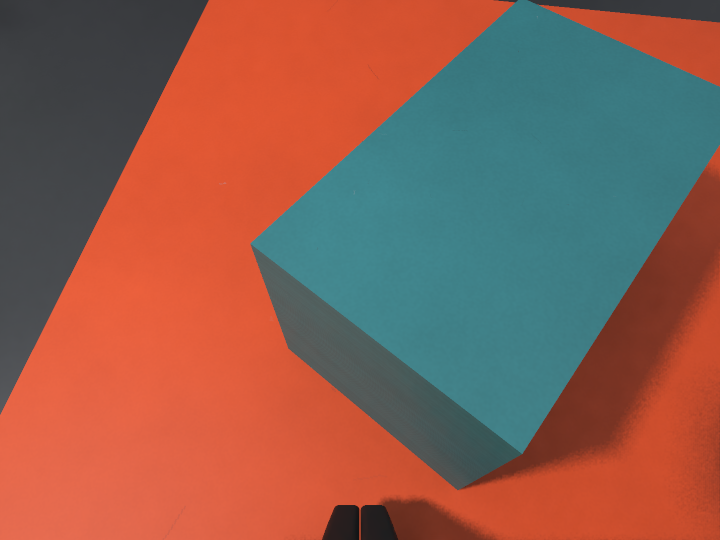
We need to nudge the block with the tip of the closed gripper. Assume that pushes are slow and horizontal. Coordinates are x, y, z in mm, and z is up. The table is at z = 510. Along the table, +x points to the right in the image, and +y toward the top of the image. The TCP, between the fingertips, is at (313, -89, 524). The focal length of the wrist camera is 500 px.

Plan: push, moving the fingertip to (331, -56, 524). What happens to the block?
It slides along with almost no turn.

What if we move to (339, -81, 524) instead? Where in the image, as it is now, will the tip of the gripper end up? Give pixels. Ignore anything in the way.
(466, 491)
